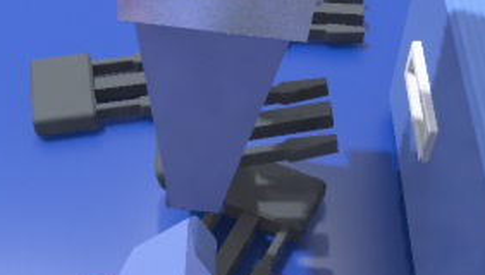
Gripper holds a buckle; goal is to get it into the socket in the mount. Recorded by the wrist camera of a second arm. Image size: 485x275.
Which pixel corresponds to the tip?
(332, 113)
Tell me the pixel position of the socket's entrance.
(415, 100)
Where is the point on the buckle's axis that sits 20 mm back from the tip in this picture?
(260, 125)
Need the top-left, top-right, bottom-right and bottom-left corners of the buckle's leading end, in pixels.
(326, 76), (337, 140), (338, 153), (327, 89)
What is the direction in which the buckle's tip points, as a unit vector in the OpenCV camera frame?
[0.98, -0.14, -0.13]
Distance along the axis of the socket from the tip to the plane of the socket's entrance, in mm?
22.0 mm
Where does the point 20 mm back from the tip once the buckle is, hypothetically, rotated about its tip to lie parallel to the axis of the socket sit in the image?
(260, 113)
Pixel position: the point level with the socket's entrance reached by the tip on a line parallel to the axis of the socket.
(412, 114)
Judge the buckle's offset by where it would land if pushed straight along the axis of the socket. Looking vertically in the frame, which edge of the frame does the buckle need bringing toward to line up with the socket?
The top edge
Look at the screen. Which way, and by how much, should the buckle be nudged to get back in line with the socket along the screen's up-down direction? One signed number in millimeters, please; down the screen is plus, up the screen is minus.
-3.8 mm
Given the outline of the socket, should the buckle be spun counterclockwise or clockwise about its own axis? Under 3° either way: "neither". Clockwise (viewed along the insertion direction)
neither
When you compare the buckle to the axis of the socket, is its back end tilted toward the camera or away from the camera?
Away
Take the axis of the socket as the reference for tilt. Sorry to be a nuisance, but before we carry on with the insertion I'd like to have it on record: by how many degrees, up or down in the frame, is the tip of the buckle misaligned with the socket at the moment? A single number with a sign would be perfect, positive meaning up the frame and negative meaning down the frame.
+10°
